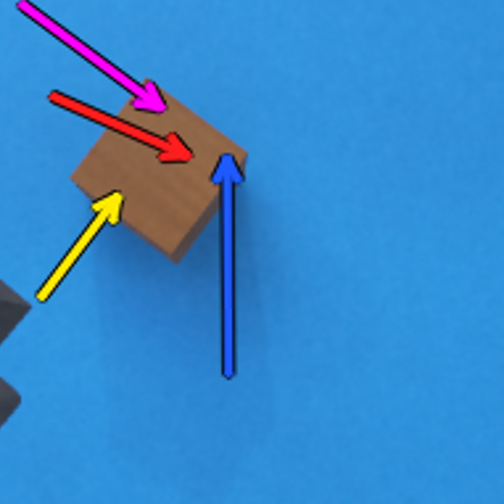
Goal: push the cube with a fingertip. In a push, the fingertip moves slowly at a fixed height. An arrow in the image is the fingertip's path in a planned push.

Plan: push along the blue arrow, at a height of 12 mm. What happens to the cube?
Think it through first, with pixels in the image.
The push goes from [228, 373] to [227, 158].
In the image, it goes mostly up.
The center of mass is at [162, 176].
The push's line passes right of the center of mass.
Pushing up, right of the center of mass, turns it counterclockwise.
Answer: It slides, and turns counterclockwise by about 20° (seen from above).
